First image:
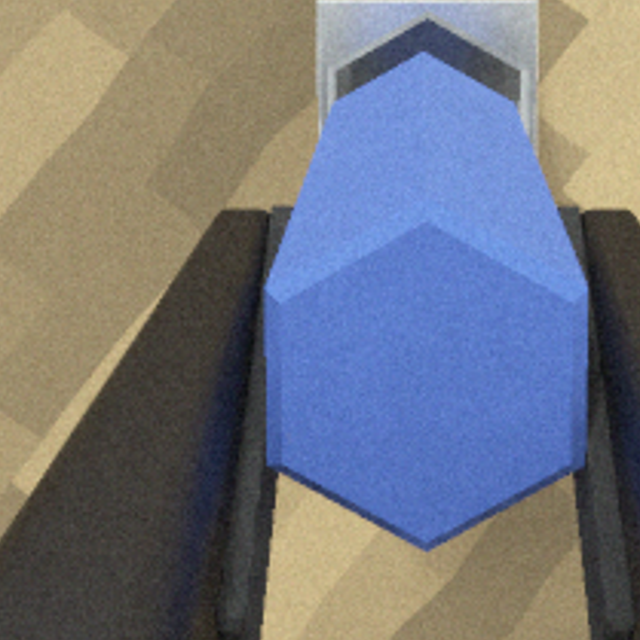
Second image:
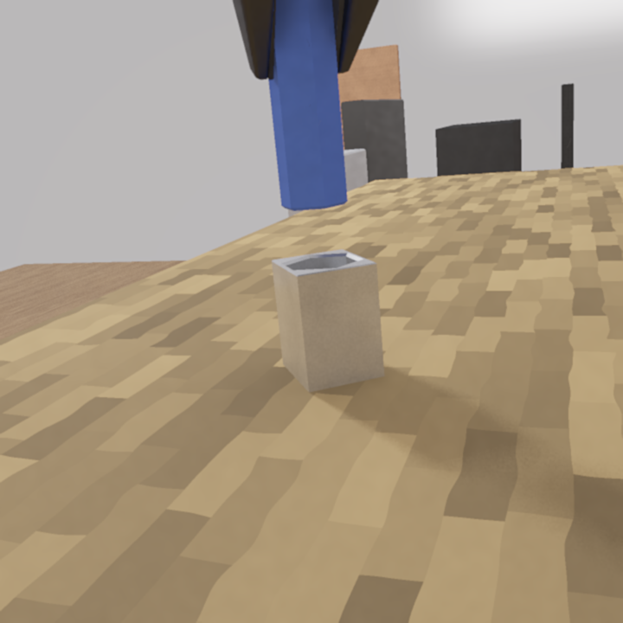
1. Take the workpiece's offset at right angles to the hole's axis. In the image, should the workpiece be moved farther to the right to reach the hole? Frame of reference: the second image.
Yes

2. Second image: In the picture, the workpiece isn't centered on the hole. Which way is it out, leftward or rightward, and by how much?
Leftward, 1 mm

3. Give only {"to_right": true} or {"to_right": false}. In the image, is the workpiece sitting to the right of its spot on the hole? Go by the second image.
{"to_right": false}
